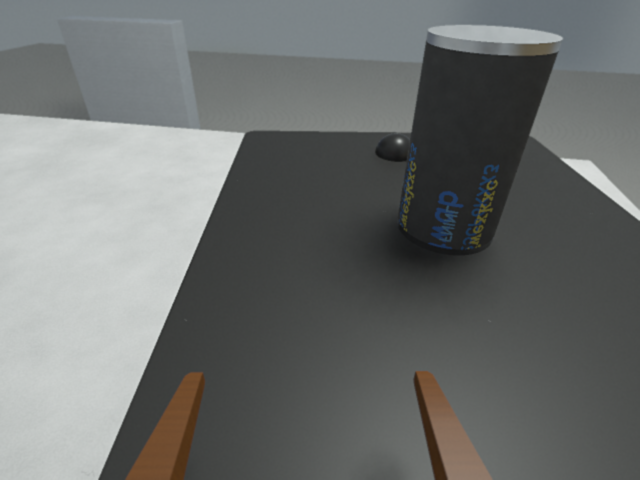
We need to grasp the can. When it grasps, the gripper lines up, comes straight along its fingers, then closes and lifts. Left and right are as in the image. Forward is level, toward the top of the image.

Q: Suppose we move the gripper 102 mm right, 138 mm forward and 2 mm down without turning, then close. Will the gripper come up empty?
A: Yes

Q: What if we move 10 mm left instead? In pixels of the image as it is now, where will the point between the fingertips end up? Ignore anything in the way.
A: (279, 375)

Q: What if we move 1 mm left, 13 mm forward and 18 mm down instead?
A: (308, 373)

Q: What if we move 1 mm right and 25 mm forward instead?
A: (313, 319)
